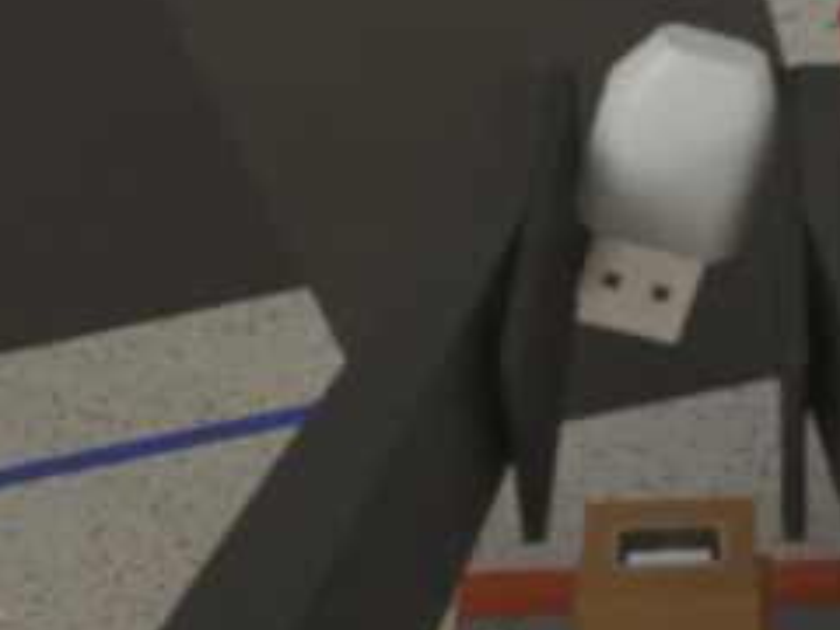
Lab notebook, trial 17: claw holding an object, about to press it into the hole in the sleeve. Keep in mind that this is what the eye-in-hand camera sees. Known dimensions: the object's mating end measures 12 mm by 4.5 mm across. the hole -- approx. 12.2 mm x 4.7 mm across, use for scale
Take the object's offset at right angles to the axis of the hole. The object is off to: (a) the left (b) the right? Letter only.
a
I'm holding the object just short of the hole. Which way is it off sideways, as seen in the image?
Left.
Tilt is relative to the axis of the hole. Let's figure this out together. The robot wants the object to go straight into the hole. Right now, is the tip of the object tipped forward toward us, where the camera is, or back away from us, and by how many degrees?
Forward toward us, 7.2 degrees.
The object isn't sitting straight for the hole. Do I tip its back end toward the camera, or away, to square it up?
Toward
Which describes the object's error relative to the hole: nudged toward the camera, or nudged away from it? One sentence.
It's nudged toward the camera.
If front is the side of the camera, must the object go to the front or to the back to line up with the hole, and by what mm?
To the back, 1 mm.
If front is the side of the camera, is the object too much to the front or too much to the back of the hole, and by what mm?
Too much to the front, 1 mm.
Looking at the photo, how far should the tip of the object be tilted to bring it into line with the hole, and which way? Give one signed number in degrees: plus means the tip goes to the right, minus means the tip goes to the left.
19.0°
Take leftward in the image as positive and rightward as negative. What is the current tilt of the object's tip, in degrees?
19.0°
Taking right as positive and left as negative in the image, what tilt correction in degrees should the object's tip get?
19.0°
